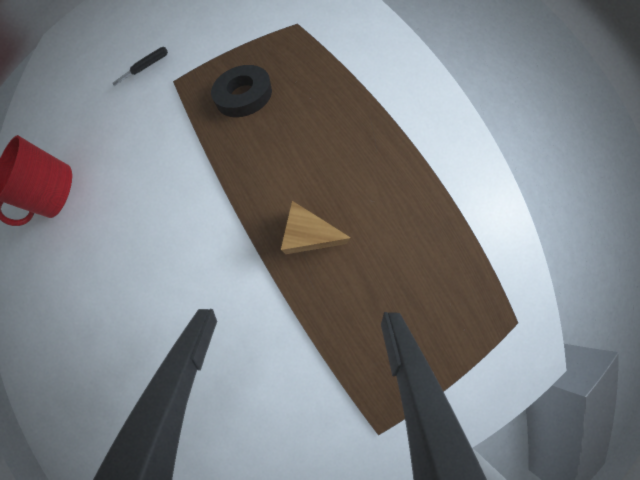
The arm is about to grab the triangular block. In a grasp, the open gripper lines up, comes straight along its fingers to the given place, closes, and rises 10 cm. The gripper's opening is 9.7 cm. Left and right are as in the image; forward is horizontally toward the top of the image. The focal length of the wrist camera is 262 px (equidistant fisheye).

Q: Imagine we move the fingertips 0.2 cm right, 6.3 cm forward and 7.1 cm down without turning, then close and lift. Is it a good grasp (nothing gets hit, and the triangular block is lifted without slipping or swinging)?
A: Yes

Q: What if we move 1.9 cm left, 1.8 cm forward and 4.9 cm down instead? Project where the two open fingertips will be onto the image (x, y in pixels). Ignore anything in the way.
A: [215, 283] and [340, 287]

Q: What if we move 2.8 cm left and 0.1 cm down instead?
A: [176, 311] and [334, 319]
